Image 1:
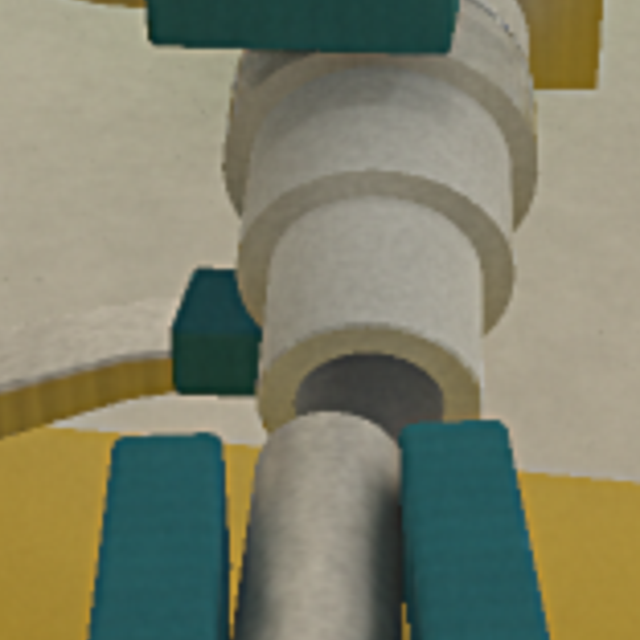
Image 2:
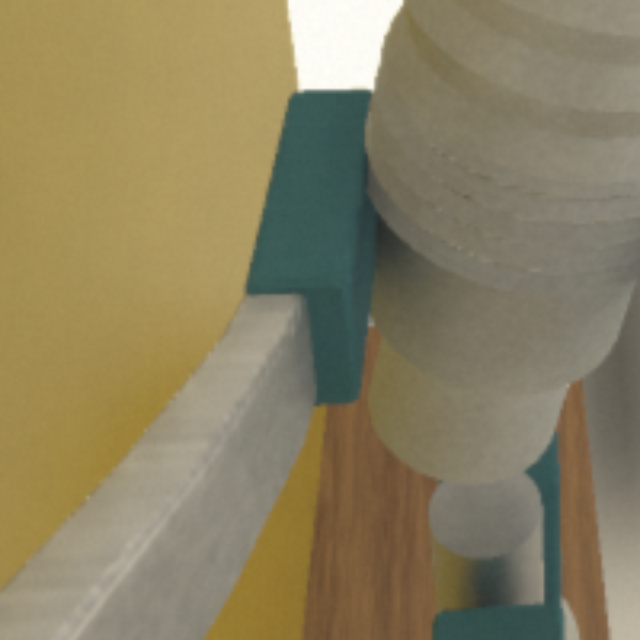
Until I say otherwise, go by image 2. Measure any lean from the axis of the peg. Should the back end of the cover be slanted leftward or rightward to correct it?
It should be slanted leftward.
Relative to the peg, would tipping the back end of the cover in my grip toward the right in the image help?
No
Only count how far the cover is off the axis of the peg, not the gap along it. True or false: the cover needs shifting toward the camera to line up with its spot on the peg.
True
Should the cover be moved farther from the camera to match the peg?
No
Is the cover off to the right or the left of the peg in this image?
The left
